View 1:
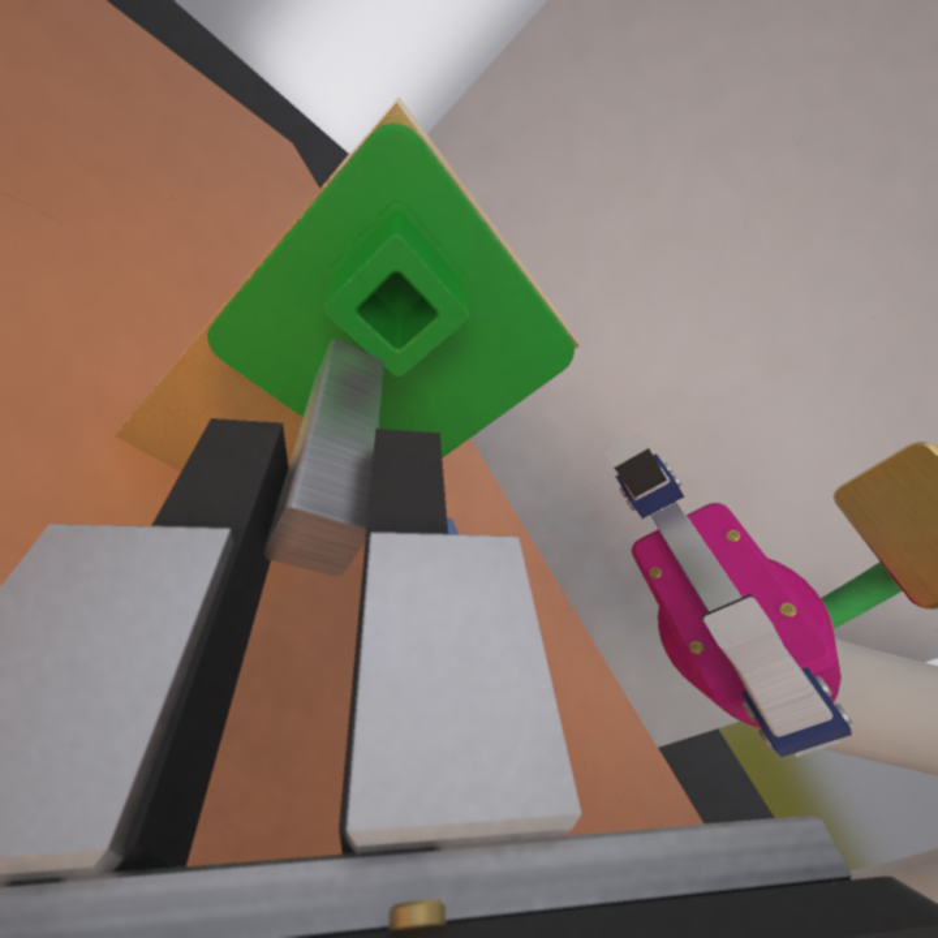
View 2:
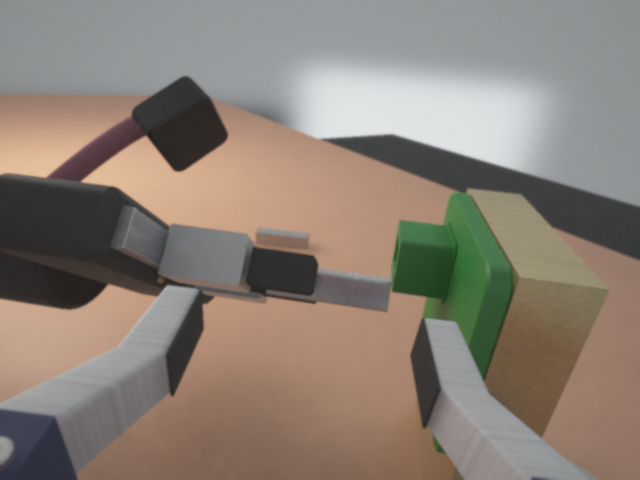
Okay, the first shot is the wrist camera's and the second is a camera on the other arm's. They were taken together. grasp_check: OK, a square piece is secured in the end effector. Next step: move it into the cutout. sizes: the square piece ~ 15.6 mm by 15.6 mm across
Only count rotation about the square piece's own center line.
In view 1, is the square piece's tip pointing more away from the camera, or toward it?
away

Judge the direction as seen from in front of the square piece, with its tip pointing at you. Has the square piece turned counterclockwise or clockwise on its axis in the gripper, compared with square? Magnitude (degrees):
22 degrees counterclockwise

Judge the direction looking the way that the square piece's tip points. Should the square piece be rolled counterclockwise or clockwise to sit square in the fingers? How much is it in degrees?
22 degrees counterclockwise

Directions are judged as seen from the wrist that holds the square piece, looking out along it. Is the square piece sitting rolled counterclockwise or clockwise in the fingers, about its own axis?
clockwise
